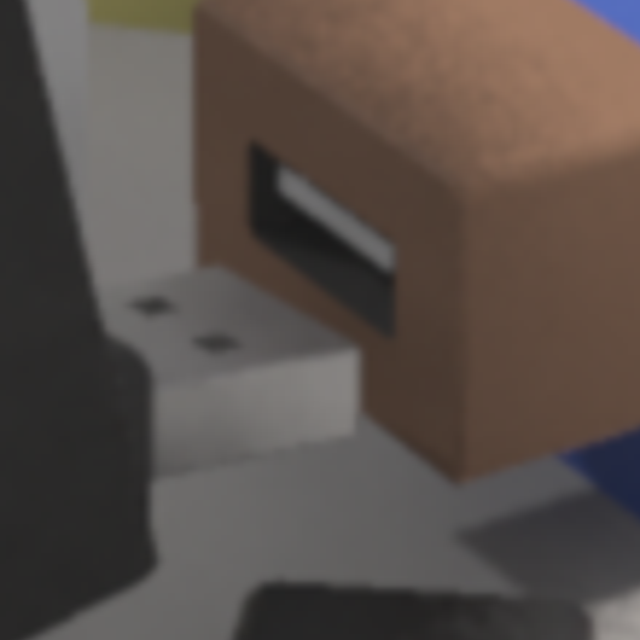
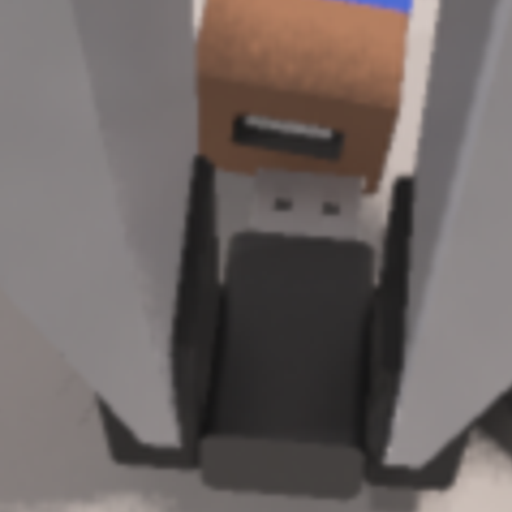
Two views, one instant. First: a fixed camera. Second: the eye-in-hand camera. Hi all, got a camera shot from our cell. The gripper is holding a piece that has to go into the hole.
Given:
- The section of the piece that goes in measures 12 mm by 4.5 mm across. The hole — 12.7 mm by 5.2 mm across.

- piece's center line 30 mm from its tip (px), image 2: (289, 390)
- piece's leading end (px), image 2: (309, 186)
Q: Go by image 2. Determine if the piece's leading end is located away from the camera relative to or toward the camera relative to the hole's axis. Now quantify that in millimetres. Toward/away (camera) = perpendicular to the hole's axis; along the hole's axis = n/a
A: away, 3.3 mm
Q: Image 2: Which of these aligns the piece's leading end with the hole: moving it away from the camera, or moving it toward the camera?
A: toward
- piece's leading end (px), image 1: (288, 349)
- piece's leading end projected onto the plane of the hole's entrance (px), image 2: (312, 160)
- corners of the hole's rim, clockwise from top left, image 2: (234, 112), (346, 131), (339, 162), (230, 143)
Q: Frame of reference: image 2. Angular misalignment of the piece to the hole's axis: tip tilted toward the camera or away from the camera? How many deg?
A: away, 6°
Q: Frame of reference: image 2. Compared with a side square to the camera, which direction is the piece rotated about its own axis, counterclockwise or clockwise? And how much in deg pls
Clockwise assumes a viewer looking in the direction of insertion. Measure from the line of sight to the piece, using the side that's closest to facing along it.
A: counterclockwise, 1°
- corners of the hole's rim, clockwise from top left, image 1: (247, 135), (395, 244), (395, 345), (248, 234)
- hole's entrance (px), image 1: (320, 239)
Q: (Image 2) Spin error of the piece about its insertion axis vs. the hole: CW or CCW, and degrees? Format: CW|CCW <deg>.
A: CCW 6
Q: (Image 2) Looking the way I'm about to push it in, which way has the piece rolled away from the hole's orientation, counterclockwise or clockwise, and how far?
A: Counterclockwise, 6°.
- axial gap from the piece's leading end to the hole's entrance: 3.8 mm
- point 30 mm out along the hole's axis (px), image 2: (257, 354)
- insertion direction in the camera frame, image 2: [0.08, -0.84, 0.53]
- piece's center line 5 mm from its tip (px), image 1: (196, 368)
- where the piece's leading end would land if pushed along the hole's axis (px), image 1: (358, 327)
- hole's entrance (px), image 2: (287, 137)
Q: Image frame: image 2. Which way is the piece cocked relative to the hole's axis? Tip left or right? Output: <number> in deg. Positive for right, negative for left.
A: -1
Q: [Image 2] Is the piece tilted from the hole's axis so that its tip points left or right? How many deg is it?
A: left, 1°
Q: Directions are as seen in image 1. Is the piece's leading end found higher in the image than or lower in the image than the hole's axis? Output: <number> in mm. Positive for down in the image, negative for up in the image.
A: 4.4
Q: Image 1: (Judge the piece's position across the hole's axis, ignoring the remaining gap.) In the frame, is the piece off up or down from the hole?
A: down
